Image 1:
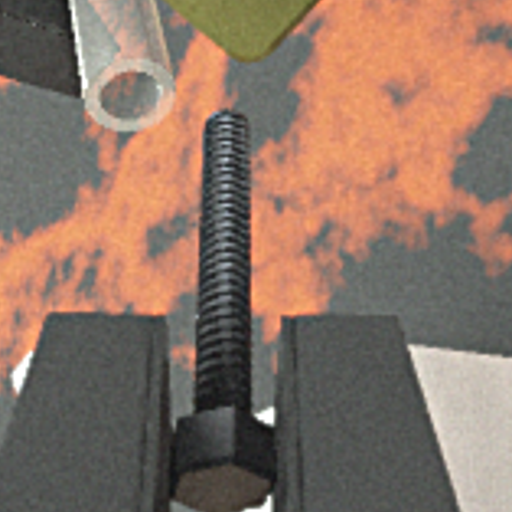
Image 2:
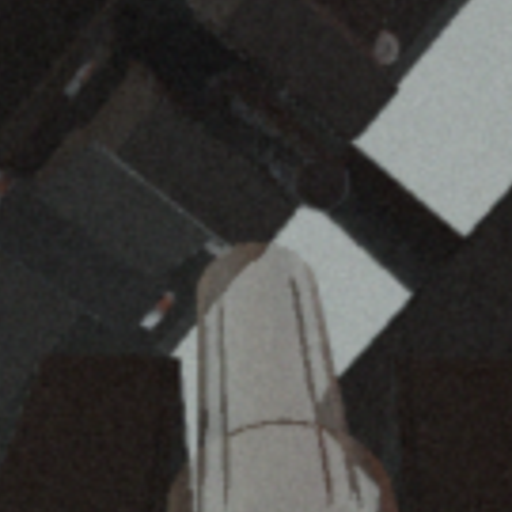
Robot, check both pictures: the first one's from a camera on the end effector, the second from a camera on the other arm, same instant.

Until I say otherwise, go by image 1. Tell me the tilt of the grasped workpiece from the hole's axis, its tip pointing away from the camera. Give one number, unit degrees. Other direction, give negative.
1
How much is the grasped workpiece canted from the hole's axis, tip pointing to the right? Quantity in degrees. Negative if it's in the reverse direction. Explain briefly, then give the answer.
Tip at (226, 125)
30 mm back along its center line: (222, 441)
If it were straight, that would be at (316, 431)
The difference has a component of 93.2 px to the left
At about 15.92 px/mm, that's 93.2 / 15.92 = 5.9 mm
Its back end leans asin(5.9 / 30) = 11° that way, so its tip points to the right
Answer: 11
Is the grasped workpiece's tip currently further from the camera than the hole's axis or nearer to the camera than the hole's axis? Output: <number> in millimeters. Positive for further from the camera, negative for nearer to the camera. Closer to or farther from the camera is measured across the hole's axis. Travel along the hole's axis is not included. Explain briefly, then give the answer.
Image 1: tip at (226, 125), hole at (130, 95)
Image 2: tip at (322, 184), hole at (258, 297)
Let g be the gap along the axis, d the offset away from image 1's camera, and s the offset to the right in image 1
s ≈ 7.2 mm
In image 1 it looks 3.9 mm out along the axis: 0.63 g + 0.78 d - 0.05 s = 3.9
In image 2 it looks 5.0 mm across the axis (right is positive): -0.56 d + 0.83 s = 5.0
Solving: g = 4.6 mm, d = 1.7 mm
Answer: 1.7
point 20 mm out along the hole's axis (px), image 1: (165, 271)
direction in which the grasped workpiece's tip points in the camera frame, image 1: [-0.03, -0.70, 0.71]
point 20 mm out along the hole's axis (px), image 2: (246, 181)
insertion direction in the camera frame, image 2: [0.09, 0.39, -0.92]
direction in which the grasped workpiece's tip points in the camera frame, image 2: [0.22, 0.25, -0.94]
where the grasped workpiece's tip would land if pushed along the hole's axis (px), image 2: (328, 210)
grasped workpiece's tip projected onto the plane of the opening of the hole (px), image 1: (216, 92)
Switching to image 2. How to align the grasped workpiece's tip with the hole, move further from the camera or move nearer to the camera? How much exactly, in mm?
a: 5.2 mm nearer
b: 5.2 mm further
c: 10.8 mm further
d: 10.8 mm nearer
b
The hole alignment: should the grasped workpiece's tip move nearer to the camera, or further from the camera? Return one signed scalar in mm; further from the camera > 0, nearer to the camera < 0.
5.2
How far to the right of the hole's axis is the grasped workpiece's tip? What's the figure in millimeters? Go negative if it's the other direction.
5.4
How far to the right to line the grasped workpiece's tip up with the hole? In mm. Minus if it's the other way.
-5.4
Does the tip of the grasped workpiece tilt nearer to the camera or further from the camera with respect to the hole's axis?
nearer
